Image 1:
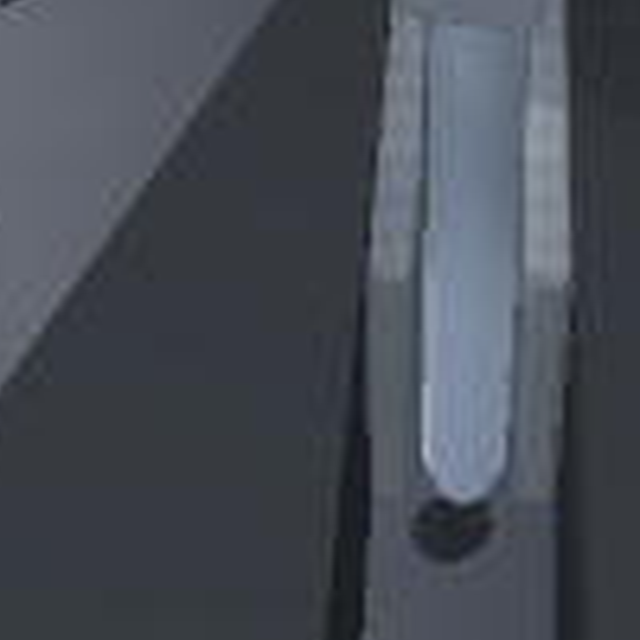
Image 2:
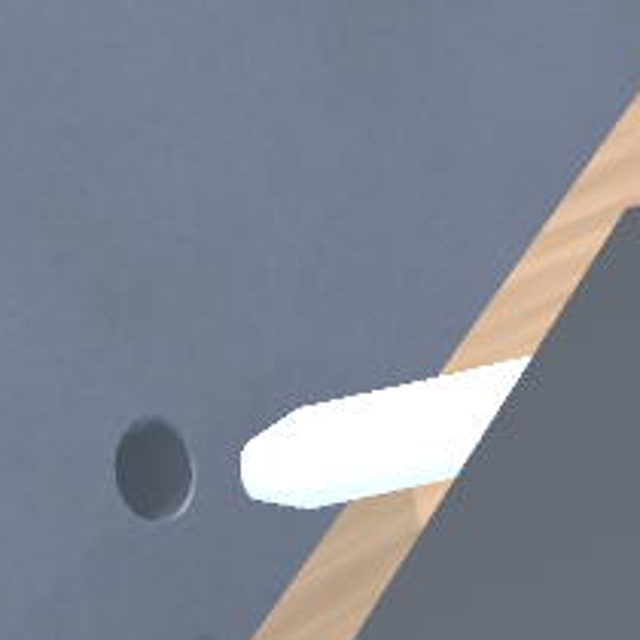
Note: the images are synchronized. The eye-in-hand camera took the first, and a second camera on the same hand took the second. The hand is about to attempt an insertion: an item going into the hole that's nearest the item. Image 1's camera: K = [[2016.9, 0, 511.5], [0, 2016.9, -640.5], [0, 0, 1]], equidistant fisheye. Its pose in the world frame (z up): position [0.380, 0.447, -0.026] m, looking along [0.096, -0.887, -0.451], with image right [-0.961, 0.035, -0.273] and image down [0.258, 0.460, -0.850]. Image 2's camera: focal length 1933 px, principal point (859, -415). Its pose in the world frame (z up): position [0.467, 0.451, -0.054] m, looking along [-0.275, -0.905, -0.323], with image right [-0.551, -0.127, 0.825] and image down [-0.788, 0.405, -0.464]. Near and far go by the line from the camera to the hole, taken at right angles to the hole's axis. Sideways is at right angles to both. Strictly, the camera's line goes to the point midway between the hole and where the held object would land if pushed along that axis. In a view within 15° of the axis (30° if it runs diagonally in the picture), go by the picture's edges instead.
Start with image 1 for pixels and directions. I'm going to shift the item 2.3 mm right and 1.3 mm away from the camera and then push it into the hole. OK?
Not yet. That move goes the wrong way. Swing the item's tail end 19.7° left, pivoting on its leading end. Shift the item 2.3 mm left and 1.3 mm away from the camera. Then push it straight in.
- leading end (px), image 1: (463, 484)
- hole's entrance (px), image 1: (452, 526)
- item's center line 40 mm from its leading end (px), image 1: (477, 46)
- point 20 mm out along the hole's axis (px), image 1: (359, 384)
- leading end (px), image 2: (254, 469)
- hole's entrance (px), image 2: (156, 468)
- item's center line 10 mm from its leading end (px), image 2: (413, 434)
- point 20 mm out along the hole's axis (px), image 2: (407, 356)
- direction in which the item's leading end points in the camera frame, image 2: [-0.96, 0.25, 0.09]
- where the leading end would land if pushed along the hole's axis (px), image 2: (183, 500)
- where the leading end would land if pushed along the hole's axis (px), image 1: (487, 523)
